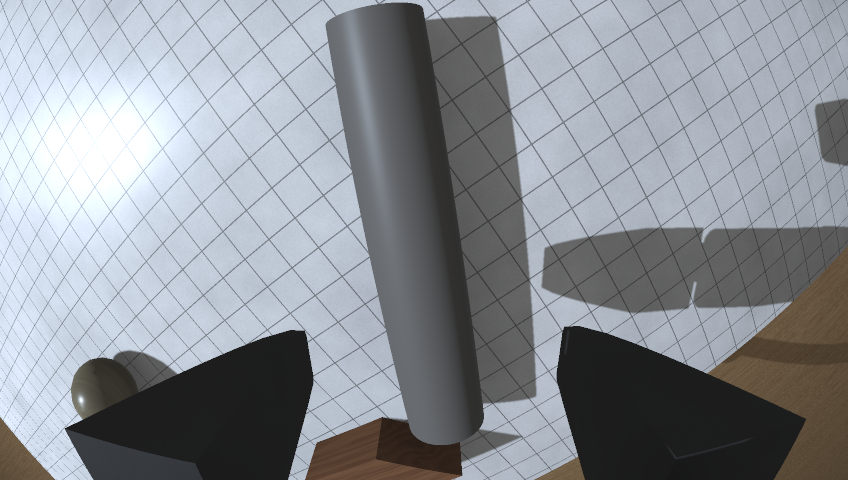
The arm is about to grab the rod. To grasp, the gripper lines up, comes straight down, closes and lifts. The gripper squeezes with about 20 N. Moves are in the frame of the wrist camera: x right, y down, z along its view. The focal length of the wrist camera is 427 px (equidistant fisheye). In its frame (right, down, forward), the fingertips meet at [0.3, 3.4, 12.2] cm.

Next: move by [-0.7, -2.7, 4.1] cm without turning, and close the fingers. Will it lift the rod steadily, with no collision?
No.

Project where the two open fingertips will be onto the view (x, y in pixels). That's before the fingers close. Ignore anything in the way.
[318, 261] and [511, 258]

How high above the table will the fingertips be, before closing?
3.5 cm
